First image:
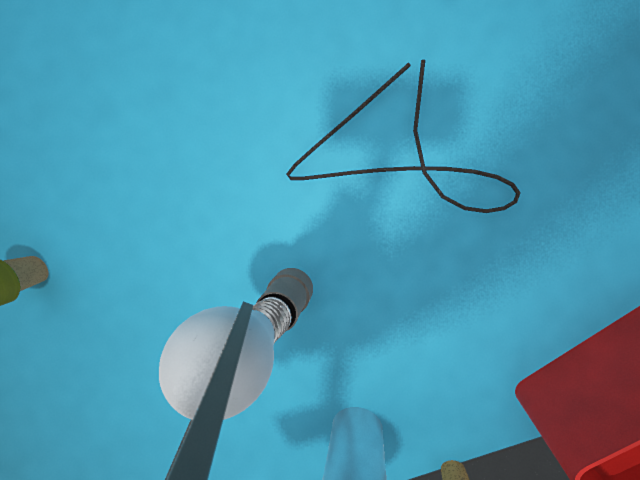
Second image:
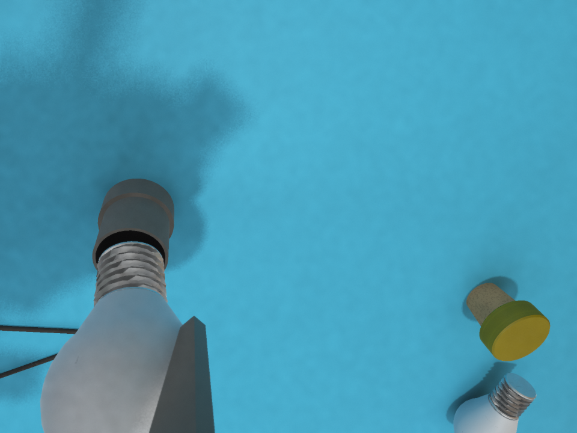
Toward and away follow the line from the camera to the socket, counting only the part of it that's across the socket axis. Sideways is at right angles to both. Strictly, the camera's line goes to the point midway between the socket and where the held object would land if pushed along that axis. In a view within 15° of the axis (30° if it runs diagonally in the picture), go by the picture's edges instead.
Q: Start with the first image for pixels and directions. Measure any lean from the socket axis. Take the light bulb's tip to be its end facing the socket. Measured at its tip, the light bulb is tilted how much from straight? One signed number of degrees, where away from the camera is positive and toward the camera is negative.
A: +2°
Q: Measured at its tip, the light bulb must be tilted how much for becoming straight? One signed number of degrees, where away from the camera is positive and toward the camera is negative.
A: -2°
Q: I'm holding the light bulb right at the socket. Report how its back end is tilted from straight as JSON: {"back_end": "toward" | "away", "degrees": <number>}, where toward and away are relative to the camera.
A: {"back_end": "toward", "degrees": 2}
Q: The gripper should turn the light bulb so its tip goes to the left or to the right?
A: So the tip goes to the left.
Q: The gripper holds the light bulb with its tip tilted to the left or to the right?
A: The tip is tilted to the right.
